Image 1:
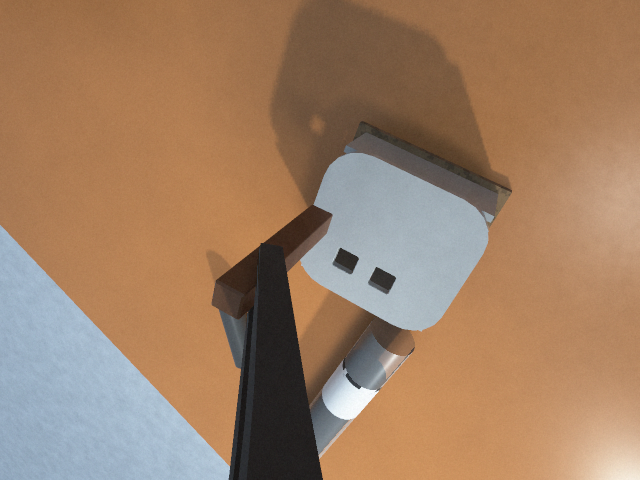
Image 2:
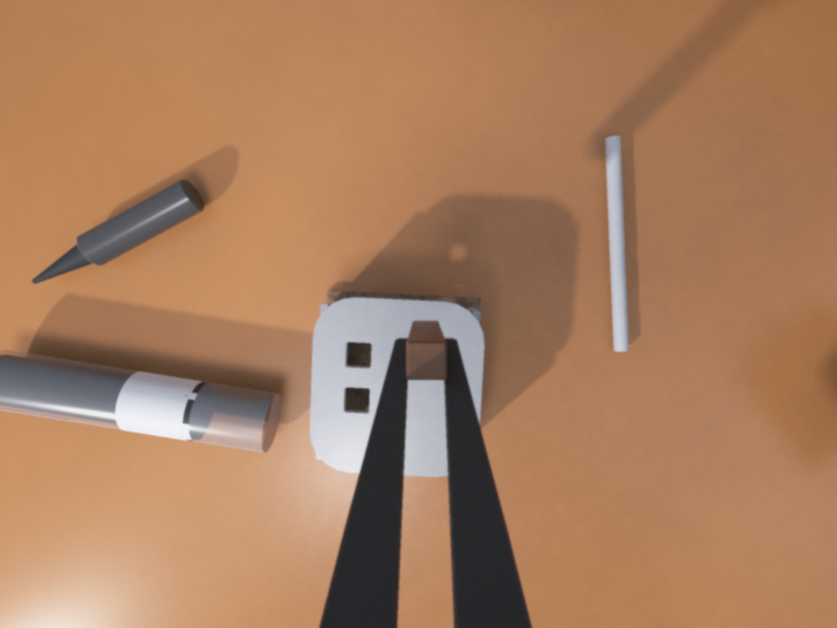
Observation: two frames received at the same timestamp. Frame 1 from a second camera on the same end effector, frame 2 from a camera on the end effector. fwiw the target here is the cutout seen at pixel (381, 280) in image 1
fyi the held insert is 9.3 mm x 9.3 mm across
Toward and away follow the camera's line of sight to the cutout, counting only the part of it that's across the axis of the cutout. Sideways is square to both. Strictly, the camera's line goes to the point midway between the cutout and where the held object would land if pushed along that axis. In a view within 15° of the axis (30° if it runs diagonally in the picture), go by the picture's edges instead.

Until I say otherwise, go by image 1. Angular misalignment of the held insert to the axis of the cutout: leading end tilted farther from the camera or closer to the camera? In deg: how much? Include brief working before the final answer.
If it were straight, the held insert would be seen about 32° from end-on
It's seen about 32° from end-on
Its back end leans 32 - 32 = 0°
So: 0°
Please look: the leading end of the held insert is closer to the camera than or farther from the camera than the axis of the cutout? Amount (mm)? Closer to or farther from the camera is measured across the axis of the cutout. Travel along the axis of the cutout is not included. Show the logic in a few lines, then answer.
Image 1: leading end at [319, 218], cutout at [381, 280]
Image 2: leading end at [425, 333], cutout at [356, 400]
Let g be the gap along the axis, d the offset away from image 1's camera, and s the offset to the right in image 1
s ≈ -35.7 mm
In image 1 it looks -8.8 mm out along the axis: 0.55 g + 0.82 d + 0.14 s = -8.8
In image 2 it looks 9.8 mm across the axis (right is positive): -0.97 d + 0.25 s = 9.8
Solving: g = 21.9 mm, d = -19.3 mm
So: Closer, 19.3 mm
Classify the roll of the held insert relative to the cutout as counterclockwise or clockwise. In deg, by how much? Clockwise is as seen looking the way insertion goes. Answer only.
Counterclockwise, 3°
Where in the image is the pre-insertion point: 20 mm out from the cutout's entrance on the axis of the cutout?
[368, 304]
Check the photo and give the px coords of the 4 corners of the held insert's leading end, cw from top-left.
[313, 205], [331, 214], [326, 231], [308, 223]
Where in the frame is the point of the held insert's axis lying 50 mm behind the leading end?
[250, 279]
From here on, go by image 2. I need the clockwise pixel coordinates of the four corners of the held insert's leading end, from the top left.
[414, 322], [436, 322], [436, 344], [414, 344]
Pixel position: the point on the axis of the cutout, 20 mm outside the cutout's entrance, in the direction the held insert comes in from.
[349, 413]
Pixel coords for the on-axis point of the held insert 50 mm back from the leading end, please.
[426, 353]
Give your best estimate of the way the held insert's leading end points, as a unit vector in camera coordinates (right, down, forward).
[0.01, -0.06, 1.00]
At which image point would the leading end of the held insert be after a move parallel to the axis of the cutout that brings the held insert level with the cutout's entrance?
[425, 327]
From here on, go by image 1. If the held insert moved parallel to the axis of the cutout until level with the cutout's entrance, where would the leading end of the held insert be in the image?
[340, 200]
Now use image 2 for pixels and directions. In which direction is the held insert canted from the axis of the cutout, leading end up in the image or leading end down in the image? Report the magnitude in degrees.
Down, 1°
